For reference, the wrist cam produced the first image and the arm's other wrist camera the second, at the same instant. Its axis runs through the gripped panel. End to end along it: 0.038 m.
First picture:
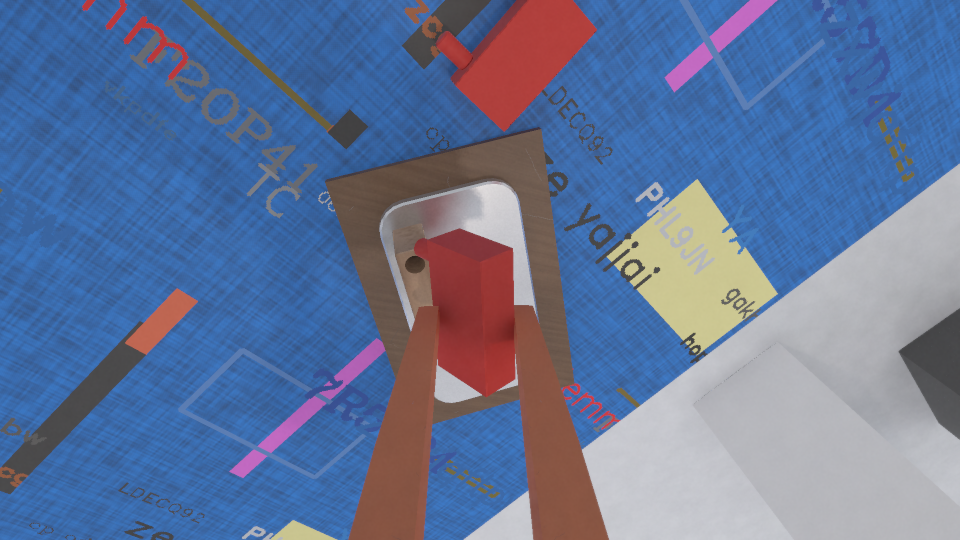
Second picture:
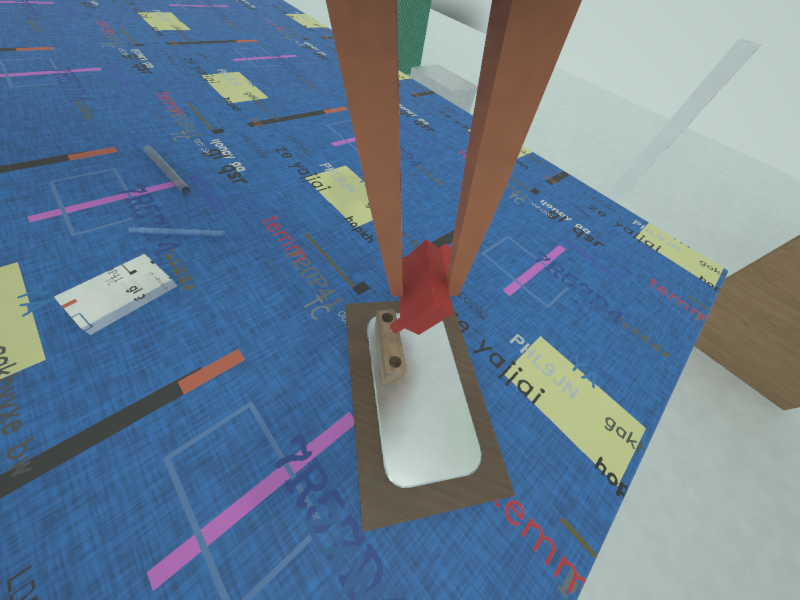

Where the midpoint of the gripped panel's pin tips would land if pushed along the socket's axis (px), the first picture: (420, 267)
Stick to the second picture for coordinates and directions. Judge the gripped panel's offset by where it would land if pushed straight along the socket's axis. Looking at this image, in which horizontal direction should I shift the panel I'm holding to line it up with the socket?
To the right.
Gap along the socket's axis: 14.6 mm
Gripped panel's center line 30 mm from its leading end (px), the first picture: (481, 316)
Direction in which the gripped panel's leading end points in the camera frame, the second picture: [-0.65, 0.50, 0.57]
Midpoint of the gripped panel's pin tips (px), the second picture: (393, 307)
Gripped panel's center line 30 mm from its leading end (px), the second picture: (427, 281)
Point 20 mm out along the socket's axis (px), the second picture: (395, 322)
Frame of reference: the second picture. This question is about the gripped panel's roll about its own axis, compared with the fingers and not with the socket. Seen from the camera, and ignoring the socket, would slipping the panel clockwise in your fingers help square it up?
Yes
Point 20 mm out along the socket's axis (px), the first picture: (430, 327)
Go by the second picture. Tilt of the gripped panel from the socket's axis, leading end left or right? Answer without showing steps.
Left
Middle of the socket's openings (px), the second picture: (391, 338)
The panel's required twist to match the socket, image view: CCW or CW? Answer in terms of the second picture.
CCW
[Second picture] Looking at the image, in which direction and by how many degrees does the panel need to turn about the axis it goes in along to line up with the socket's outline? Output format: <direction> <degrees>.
counterclockwise 10.4
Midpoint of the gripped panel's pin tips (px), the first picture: (424, 286)
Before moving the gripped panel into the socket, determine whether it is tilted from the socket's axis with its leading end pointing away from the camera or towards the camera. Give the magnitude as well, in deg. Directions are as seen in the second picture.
Towards, 11.8 deg
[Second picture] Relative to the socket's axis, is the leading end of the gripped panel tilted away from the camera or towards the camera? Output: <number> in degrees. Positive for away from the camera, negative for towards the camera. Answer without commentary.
-11.8
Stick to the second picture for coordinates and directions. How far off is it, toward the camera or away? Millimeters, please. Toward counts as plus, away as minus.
-13.4 mm
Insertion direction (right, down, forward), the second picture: [-0.16, 0.57, 0.80]
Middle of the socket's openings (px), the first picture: (424, 297)
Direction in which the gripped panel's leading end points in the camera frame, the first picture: [-0.67, -0.29, 0.68]
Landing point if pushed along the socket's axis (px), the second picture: (390, 319)
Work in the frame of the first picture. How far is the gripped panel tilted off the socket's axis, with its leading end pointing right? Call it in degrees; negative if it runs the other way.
-31.8
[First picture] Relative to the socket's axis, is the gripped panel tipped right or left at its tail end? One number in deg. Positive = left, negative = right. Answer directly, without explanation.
-31.8
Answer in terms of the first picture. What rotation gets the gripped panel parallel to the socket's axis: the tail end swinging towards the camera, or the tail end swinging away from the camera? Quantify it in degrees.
Away, 1.3 deg
